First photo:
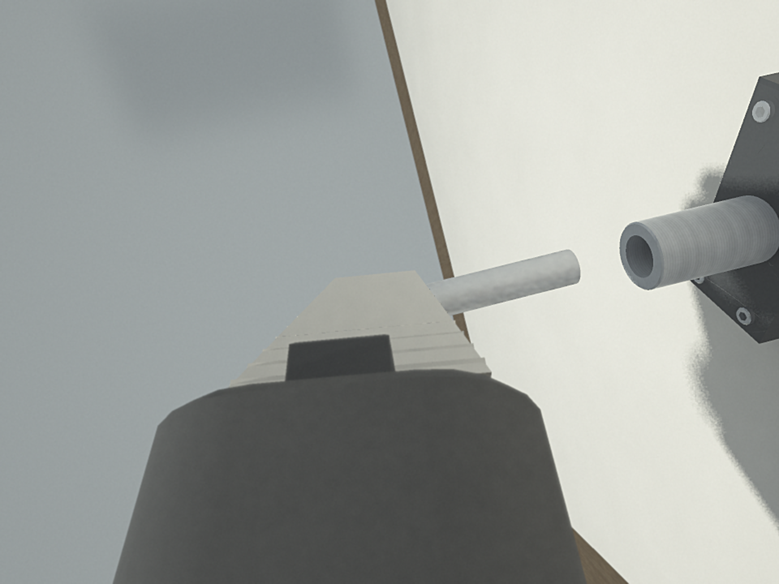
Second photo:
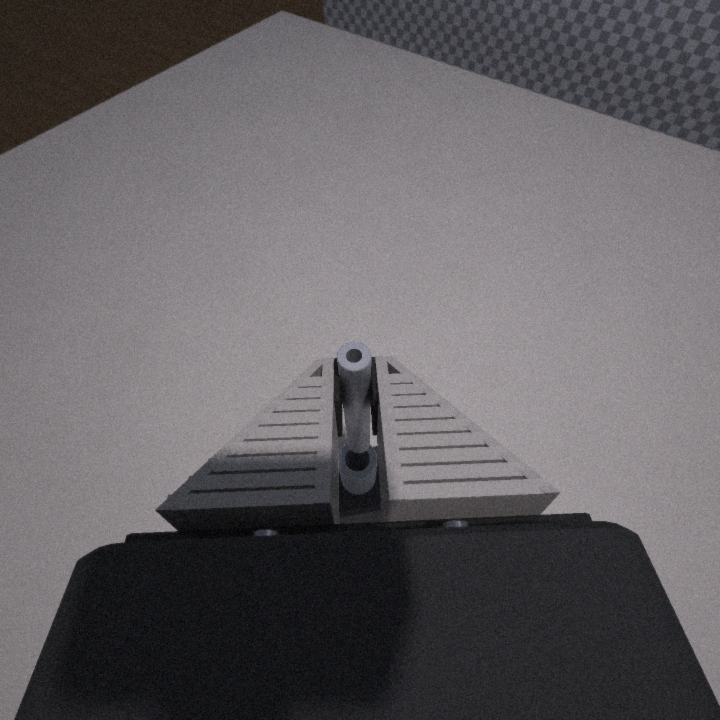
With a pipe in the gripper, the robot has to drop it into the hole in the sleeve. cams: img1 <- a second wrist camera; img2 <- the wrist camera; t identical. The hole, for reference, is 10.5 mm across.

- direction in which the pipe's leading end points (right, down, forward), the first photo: [0.97, -0.24, 0.06]
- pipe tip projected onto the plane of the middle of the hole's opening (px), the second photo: (359, 455)
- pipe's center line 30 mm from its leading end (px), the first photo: (449, 297)
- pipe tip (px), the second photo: (358, 442)
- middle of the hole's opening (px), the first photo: (638, 256)
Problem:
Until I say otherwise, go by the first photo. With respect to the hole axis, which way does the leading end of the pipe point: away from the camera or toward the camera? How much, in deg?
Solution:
0°
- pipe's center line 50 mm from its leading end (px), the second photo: (355, 381)
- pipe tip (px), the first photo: (571, 266)
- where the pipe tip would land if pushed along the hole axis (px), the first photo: (636, 250)
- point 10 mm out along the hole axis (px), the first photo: (599, 266)
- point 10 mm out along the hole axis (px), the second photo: (357, 451)
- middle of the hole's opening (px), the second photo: (357, 458)
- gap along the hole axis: 16.6 mm
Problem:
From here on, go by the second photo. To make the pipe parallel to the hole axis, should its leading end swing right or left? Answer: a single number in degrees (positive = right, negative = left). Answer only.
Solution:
0
